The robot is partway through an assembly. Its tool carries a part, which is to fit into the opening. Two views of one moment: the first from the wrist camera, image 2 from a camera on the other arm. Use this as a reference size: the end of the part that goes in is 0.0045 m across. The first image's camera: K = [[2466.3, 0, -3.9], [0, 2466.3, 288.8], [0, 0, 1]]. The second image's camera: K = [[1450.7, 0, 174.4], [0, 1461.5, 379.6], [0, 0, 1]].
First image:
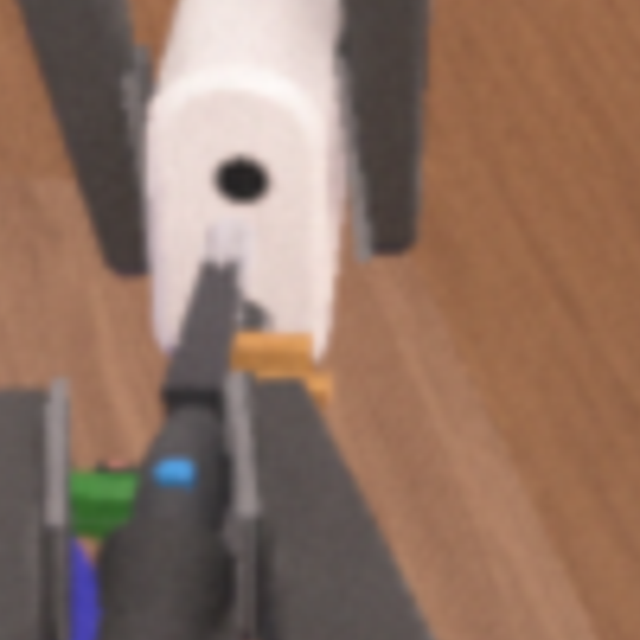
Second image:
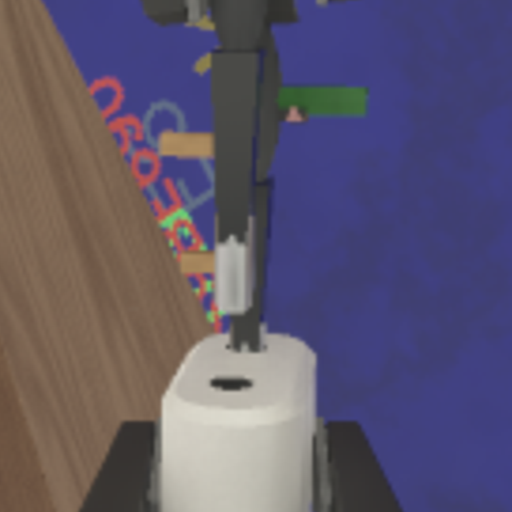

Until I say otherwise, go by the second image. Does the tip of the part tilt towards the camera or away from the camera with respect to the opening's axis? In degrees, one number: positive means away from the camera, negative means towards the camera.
0
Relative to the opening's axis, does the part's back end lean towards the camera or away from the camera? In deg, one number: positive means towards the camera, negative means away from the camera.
0
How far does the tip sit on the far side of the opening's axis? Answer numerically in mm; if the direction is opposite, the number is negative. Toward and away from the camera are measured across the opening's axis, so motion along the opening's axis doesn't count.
0.3
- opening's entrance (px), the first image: [241, 180]
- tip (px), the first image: [232, 232]
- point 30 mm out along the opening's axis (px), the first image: [205, 369]
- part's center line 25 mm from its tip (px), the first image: [200, 397]
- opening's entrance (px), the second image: [231, 383]
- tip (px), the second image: [233, 309]
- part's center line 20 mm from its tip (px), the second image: [236, 129]
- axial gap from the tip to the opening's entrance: 8.6 mm
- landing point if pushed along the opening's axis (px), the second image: [231, 382]
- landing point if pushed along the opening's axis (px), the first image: [241, 183]
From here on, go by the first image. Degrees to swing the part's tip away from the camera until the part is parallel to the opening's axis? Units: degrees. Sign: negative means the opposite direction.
0
